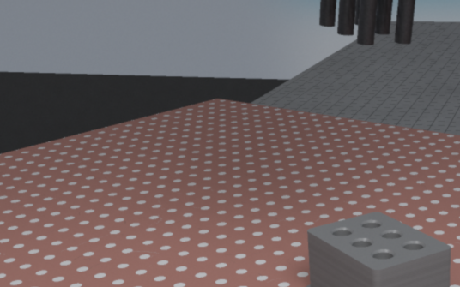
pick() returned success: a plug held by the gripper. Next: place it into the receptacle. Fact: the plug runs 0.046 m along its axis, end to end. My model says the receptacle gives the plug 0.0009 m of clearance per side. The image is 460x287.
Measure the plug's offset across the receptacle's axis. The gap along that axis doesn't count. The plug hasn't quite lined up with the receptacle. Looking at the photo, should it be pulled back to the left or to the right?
It should be pulled back to the right.

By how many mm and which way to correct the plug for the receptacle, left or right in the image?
2.8 mm right

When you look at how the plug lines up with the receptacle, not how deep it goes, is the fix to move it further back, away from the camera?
Yes

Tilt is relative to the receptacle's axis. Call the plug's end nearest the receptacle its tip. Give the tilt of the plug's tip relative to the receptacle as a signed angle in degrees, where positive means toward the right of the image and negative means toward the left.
-6°

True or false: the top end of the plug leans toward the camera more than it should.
True
